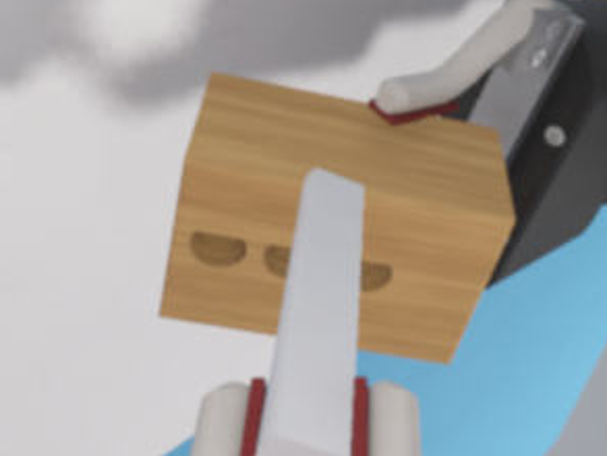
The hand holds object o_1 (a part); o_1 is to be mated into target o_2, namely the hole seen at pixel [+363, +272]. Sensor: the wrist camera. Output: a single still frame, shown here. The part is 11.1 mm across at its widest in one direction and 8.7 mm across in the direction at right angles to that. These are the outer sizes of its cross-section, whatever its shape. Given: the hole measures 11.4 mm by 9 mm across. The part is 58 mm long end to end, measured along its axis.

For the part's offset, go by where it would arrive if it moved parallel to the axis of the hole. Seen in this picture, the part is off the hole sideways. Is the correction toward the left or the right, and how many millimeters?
Toward the right, 6.6 mm

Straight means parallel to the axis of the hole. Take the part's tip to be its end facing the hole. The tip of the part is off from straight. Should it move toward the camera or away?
toward

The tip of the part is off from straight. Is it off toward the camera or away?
away

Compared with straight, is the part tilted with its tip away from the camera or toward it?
It's tilted with its tip away from the camera.

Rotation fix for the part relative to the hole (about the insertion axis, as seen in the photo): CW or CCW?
CCW

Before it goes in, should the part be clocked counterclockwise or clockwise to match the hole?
counterclockwise

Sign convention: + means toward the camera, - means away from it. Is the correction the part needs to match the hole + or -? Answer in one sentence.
The correction is -.
